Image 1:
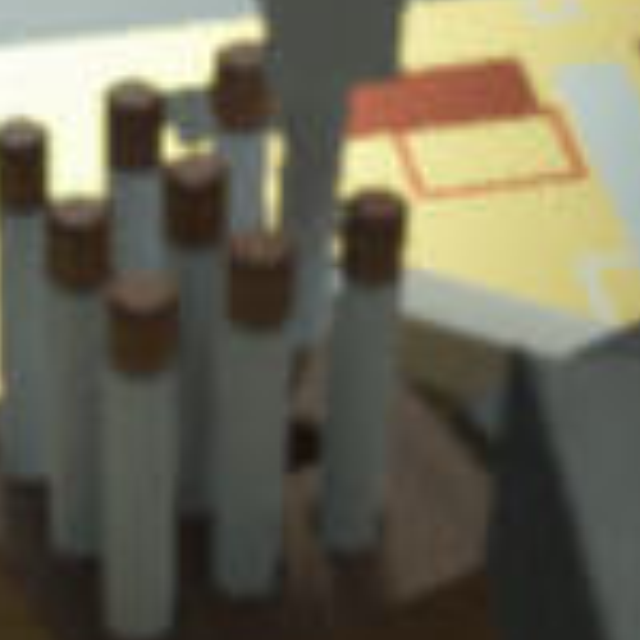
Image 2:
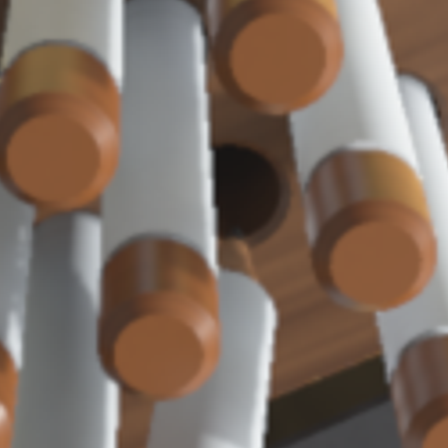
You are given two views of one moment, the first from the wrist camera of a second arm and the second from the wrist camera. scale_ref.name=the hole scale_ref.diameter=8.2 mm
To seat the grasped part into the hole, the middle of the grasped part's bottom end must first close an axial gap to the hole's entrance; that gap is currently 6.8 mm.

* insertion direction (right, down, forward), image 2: [-0.01, -0.46, 0.89]
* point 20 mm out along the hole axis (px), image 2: (238, 312)
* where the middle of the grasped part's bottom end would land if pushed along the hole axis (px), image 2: (232, 194)
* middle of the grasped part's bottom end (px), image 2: (235, 231)
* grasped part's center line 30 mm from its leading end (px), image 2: (206, 431)
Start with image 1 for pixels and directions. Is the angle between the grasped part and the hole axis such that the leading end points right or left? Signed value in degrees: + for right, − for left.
-1
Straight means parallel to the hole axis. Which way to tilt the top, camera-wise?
Away from the camera.
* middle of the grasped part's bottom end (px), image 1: (288, 401)
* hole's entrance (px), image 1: (287, 442)
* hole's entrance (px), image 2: (228, 196)
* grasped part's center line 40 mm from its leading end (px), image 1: (311, 165)
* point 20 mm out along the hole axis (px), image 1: (295, 322)
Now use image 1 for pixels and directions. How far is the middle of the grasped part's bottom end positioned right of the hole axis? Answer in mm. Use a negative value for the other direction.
-0.2
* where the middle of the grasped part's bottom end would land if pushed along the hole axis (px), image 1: (285, 441)
